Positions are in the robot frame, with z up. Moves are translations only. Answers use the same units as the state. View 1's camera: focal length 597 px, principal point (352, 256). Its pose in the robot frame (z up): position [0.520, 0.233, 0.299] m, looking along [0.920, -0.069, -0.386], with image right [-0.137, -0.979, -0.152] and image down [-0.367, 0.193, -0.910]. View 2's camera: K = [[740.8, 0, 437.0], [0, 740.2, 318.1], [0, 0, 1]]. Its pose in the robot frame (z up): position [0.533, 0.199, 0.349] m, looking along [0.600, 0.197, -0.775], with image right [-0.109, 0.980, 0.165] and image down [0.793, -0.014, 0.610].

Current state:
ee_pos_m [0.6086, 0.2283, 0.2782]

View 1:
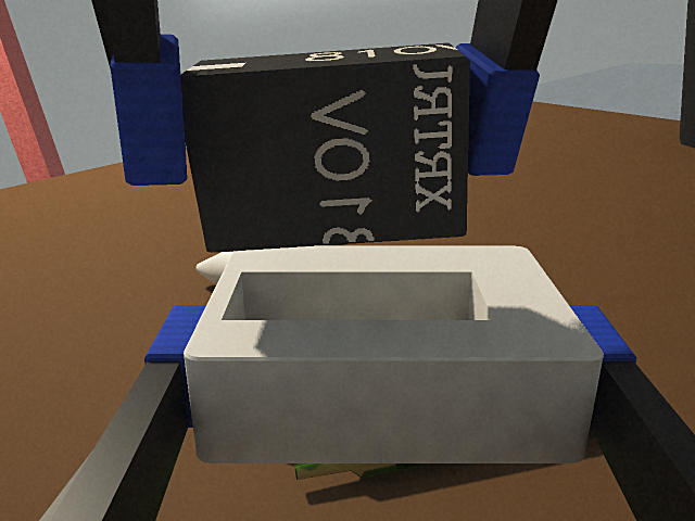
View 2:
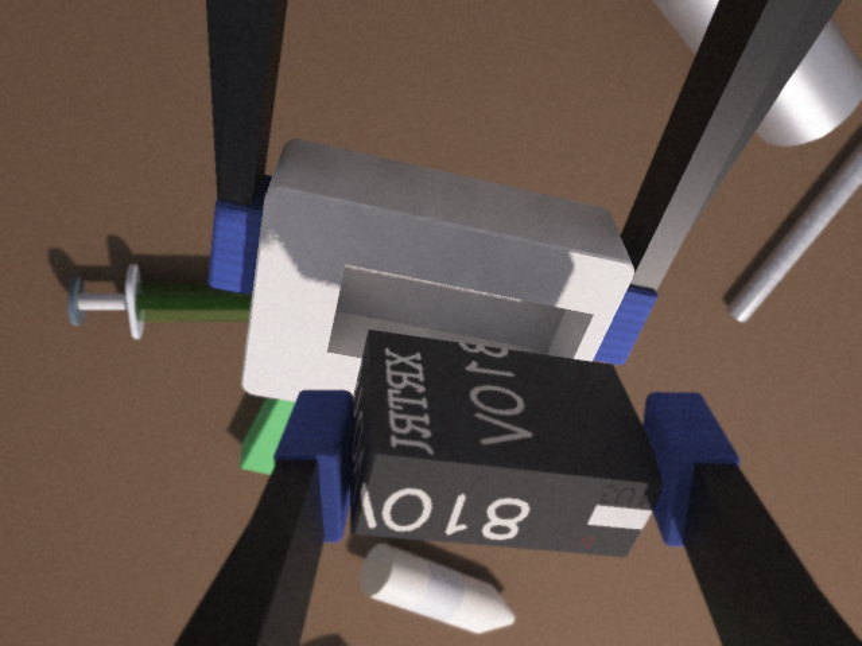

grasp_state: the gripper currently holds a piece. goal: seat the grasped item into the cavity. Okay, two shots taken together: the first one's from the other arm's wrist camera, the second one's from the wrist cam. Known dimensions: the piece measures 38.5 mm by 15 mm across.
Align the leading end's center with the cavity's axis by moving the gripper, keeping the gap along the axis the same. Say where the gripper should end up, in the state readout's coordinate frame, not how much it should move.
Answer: [0.6082, 0.2252, 0.2777]

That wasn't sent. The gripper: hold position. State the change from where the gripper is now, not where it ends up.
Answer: [0.0000, 0.0000, 0.0000]
